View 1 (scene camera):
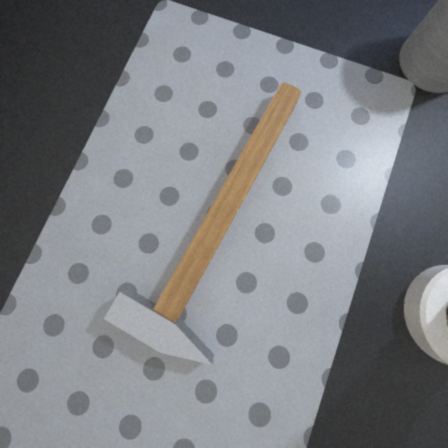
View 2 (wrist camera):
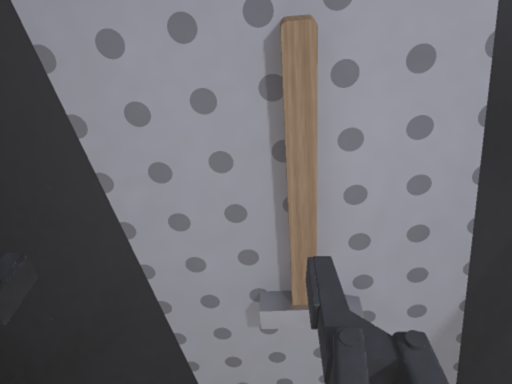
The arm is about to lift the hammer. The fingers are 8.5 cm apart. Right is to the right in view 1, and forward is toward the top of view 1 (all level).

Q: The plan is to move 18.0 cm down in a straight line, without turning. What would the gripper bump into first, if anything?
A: The hammer
